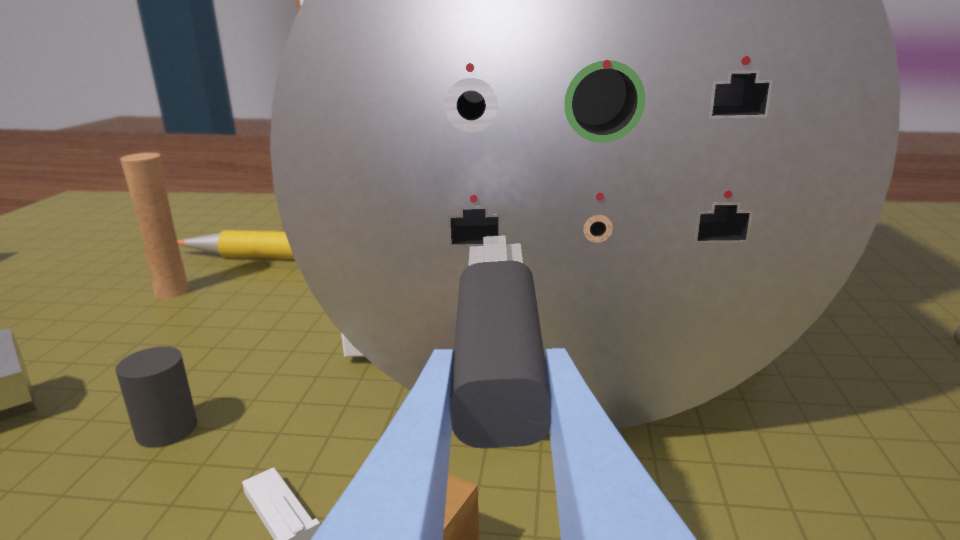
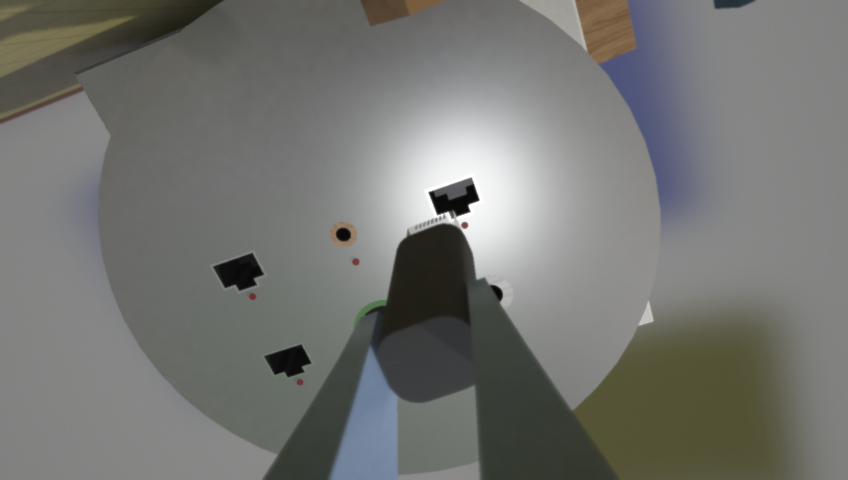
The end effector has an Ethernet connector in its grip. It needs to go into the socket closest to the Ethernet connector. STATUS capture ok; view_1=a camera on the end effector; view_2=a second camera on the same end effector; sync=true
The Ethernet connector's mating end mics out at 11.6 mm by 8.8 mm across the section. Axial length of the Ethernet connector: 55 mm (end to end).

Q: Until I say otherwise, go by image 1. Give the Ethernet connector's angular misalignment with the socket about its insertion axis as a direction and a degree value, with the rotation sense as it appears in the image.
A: anticlockwise 3 deg
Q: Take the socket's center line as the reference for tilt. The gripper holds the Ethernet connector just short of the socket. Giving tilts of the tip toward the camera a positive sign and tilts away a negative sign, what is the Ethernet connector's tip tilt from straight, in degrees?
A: +3°
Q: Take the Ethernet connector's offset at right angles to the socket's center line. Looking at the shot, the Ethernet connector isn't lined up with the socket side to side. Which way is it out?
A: Right
